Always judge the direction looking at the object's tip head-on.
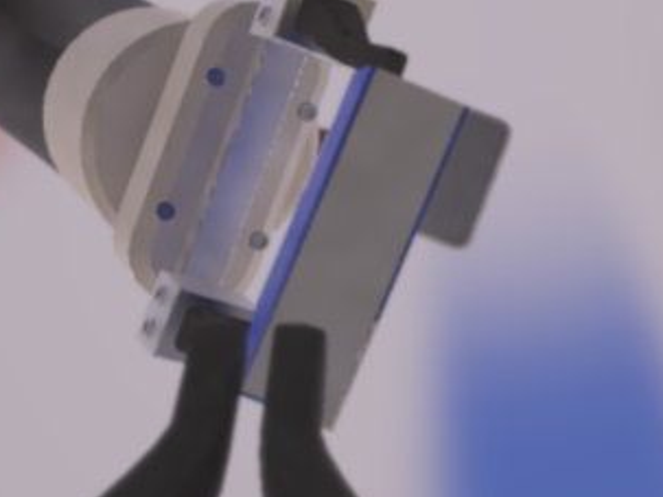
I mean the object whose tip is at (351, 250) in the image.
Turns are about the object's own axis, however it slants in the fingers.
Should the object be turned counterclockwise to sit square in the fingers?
Yes
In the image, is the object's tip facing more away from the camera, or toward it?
Toward
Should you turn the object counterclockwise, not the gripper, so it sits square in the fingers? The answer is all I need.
Yes
